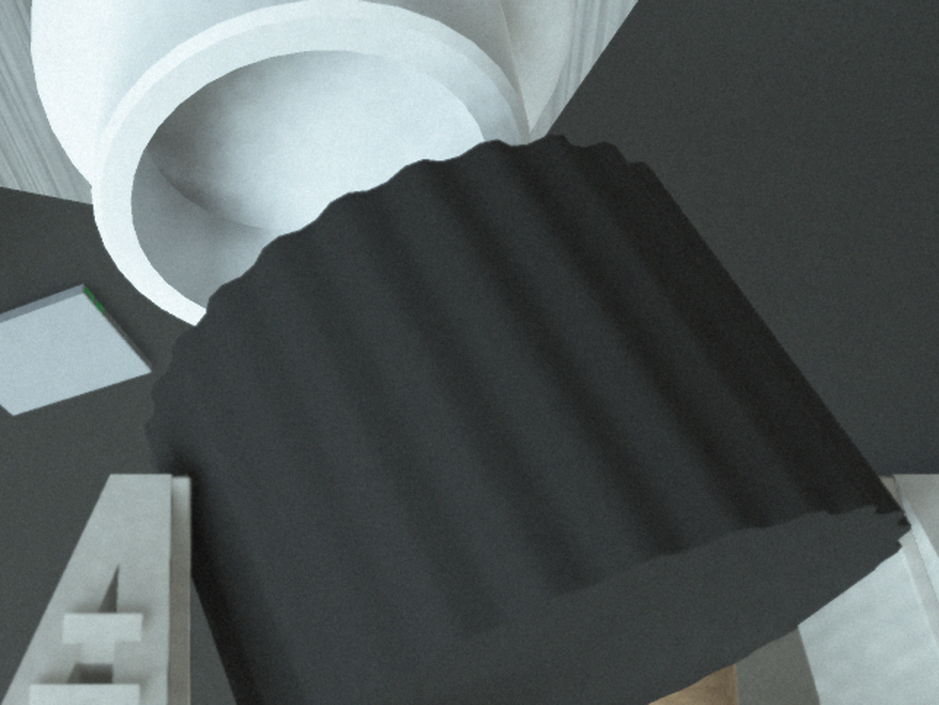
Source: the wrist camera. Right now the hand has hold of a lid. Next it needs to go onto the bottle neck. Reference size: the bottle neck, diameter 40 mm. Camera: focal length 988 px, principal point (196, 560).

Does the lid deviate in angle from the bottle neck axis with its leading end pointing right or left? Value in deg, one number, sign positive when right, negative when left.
-17.4
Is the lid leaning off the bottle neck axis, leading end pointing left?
Yes
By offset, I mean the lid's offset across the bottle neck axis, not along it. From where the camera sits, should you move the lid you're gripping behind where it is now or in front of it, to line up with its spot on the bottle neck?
In front
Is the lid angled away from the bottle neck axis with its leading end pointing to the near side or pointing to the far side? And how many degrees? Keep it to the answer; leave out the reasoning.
Near side, 3.7°
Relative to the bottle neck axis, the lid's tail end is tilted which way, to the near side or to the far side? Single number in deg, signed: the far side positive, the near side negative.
3.7
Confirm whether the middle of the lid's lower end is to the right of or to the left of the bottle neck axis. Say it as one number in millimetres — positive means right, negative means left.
7.2
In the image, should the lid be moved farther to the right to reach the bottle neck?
No
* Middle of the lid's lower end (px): (405, 367)
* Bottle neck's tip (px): (307, 210)
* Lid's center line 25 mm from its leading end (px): (539, 628)
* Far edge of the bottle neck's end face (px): (325, 341)
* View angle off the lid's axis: 59.5°
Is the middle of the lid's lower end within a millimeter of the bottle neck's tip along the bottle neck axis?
No
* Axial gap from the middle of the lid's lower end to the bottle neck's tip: 18.0 mm
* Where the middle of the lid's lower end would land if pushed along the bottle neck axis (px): (386, 211)
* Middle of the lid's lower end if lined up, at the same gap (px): (318, 367)
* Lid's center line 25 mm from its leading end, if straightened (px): (437, 643)
